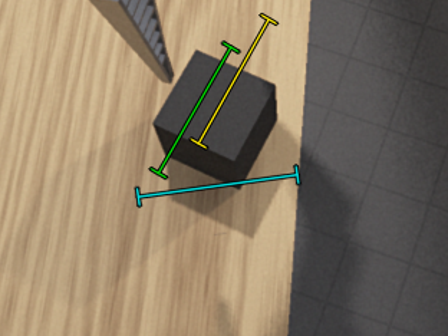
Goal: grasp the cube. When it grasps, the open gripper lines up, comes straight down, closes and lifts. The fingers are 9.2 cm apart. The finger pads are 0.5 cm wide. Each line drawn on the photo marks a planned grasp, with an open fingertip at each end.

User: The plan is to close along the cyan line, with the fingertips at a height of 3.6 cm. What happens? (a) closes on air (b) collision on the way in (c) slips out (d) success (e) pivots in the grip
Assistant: a
